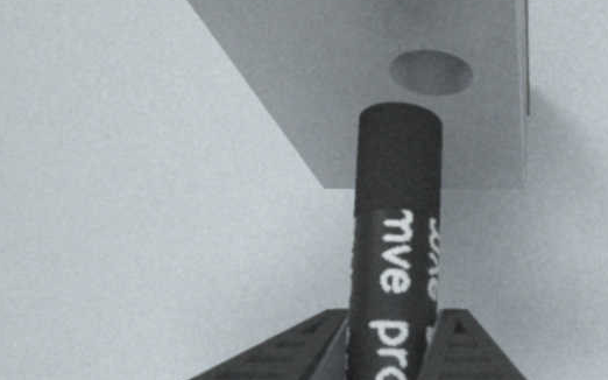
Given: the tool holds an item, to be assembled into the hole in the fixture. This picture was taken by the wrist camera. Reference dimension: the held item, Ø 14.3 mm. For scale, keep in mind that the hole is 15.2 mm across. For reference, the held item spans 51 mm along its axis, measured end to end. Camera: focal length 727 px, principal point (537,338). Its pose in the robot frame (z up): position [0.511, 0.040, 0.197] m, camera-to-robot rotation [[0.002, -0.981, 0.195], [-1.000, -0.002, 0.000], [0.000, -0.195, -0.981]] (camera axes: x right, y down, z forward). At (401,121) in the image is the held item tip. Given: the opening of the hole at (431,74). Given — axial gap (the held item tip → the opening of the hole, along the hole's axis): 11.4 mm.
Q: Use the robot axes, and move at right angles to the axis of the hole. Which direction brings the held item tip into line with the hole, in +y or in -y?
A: -y

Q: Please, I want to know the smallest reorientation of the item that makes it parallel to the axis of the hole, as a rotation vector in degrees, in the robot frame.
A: [0, 0, 0]

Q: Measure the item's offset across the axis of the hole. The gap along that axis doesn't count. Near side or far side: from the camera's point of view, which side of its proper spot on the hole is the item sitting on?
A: Near side

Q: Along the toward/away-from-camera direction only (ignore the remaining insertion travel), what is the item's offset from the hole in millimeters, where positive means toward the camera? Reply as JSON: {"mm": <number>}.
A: {"mm": 3.2}

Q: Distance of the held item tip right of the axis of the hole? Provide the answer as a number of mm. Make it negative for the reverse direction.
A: -5.0

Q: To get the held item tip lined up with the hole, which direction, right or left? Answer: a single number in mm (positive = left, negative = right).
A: -5.0

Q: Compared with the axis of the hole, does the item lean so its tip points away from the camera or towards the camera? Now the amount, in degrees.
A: 0.0°

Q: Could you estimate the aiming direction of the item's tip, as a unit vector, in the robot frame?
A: [1.00, 0.00, 0.00]
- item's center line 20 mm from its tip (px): (396,231)
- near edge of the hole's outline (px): (433,50)
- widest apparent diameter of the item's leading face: 84 px
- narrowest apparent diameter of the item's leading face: 39 px
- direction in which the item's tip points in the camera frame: [0.00, -0.98, 0.20]
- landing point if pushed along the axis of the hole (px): (403,61)
